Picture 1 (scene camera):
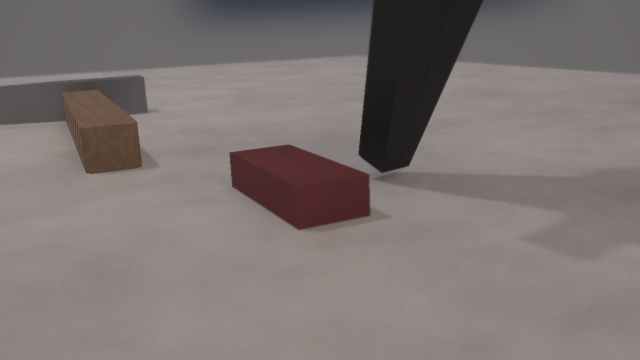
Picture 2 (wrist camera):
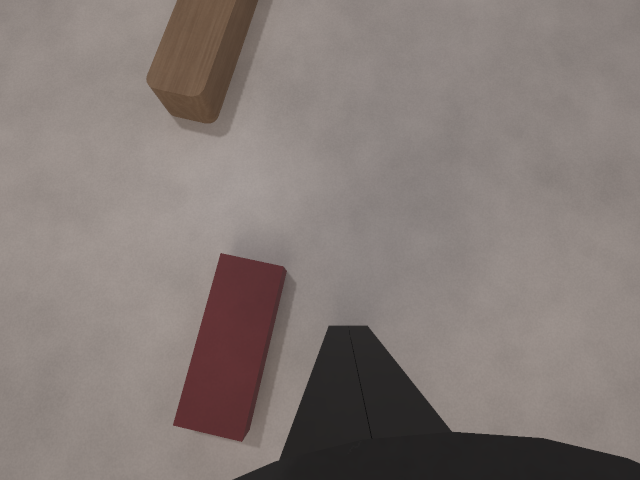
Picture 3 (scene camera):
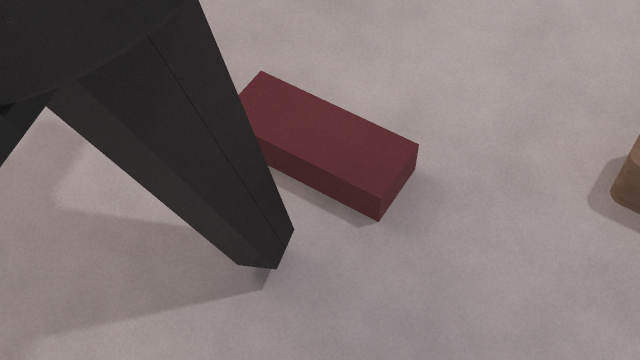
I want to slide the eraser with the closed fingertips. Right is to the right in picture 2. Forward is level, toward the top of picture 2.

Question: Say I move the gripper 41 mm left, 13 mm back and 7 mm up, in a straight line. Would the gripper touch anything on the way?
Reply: Yes

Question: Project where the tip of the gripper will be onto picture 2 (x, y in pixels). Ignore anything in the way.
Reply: [232, 381]

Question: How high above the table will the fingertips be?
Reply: 13 mm

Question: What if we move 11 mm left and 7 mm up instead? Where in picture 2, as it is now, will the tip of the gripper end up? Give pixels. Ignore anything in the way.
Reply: [318, 342]

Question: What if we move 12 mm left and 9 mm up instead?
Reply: [314, 342]
